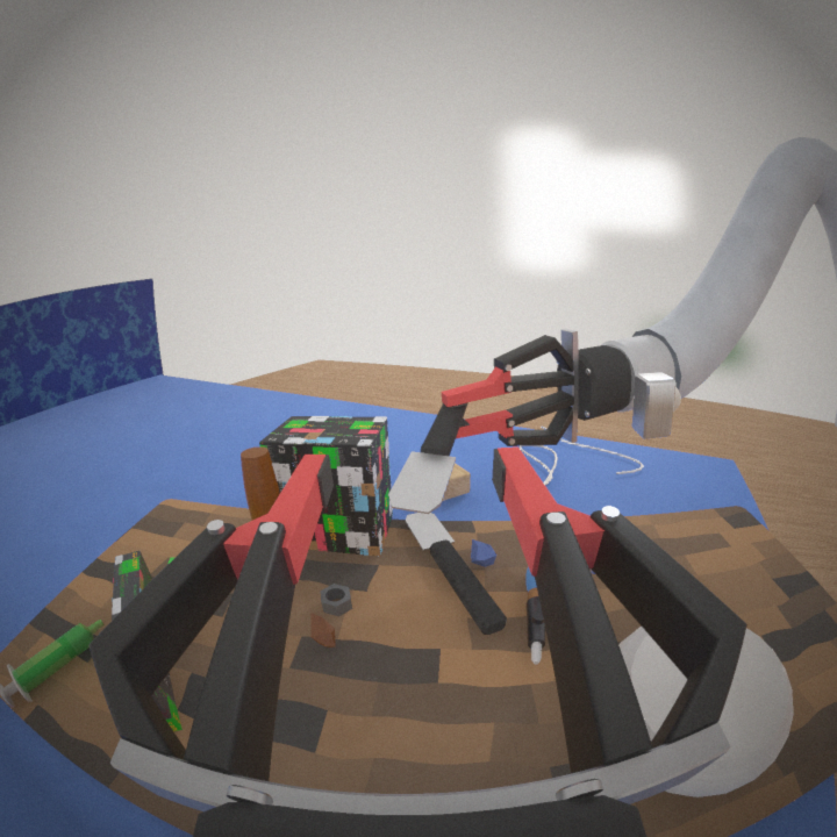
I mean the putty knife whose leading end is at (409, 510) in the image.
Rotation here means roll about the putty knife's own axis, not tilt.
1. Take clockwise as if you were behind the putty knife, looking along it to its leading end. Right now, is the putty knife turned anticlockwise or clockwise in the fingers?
anticlockwise
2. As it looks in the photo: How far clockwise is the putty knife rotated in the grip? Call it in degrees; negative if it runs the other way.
8
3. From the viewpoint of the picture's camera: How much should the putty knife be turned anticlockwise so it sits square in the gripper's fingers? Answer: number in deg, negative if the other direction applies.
8
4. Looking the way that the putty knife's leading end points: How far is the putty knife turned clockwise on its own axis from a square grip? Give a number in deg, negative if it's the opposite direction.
-8
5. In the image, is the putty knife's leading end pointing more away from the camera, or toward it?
toward
